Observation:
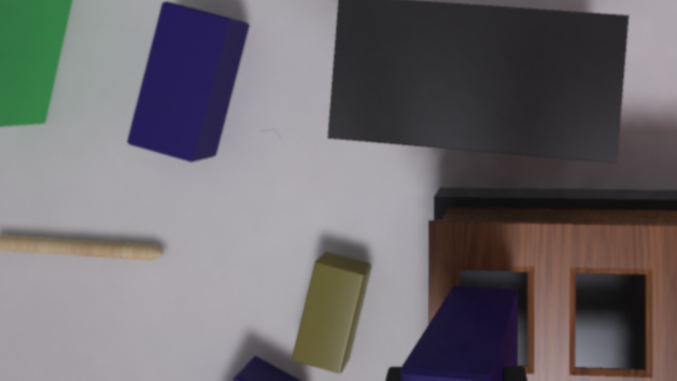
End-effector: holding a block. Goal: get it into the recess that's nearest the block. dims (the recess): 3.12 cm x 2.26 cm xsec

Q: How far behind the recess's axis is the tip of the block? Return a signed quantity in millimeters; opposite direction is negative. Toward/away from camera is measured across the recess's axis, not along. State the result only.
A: +0.8

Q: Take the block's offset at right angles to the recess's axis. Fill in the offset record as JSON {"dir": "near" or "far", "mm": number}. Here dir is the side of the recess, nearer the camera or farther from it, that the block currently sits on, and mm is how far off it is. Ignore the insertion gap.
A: {"dir": "far", "mm": 0.8}

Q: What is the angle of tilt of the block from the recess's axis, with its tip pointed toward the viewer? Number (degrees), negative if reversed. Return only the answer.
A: +1

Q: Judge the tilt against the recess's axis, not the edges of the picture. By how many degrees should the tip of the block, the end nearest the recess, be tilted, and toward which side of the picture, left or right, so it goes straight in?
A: 7° to the left

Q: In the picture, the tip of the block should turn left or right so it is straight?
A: left

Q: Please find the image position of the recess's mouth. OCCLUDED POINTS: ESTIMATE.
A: (493, 319)

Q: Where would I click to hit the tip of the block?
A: (485, 332)

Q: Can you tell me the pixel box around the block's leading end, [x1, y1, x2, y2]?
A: [457, 288, 514, 377]

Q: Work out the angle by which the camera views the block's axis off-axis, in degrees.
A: 23

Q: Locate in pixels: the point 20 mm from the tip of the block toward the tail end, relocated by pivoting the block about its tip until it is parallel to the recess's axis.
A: (483, 360)

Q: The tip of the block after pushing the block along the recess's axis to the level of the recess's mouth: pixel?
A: (486, 321)

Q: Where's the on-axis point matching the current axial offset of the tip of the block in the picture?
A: (492, 330)
